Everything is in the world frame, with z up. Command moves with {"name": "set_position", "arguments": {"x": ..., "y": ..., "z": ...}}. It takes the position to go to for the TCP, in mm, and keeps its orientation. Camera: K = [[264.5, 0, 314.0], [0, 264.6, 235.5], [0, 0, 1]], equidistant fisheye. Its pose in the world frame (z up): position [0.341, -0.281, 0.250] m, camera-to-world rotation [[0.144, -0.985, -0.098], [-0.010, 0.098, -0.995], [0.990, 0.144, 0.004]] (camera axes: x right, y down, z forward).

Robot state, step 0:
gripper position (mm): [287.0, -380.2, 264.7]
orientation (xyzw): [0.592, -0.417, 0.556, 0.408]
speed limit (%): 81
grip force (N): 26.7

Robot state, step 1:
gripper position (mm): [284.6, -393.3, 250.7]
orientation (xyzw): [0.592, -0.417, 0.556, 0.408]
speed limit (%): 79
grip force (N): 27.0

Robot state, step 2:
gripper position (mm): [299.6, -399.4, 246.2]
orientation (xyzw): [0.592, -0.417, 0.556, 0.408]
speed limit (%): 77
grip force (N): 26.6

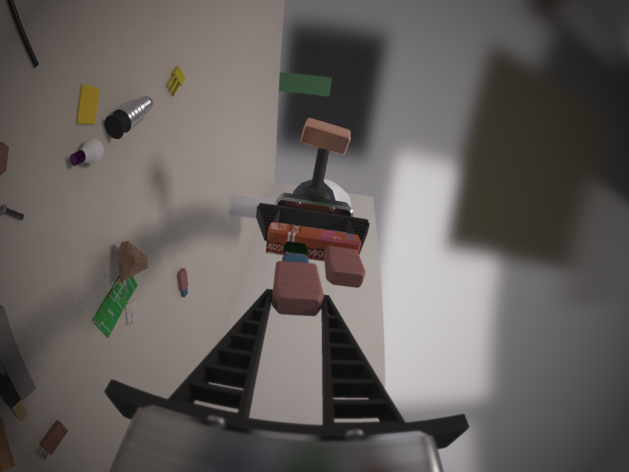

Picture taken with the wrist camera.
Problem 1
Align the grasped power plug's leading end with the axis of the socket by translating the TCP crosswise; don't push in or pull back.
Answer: {"name": "set_position", "arguments": {"x": 298.3, "y": -399.7, "z": 245.2}}
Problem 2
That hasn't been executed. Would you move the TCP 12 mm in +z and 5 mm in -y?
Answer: {"name": "set_position", "arguments": {"x": 299.6, "y": -404.4, "z": 258.2}}
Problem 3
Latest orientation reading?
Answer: [0.592, -0.417, 0.556, 0.408]
